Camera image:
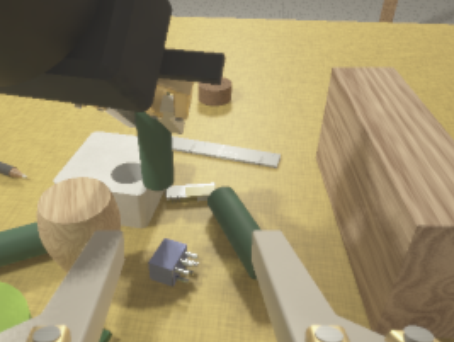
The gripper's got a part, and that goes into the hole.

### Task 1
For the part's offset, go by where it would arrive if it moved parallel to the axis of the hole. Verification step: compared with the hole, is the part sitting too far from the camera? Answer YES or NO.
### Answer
NO
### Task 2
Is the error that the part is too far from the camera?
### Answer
No
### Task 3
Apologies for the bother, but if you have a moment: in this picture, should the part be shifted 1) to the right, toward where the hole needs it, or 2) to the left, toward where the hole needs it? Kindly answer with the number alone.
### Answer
2
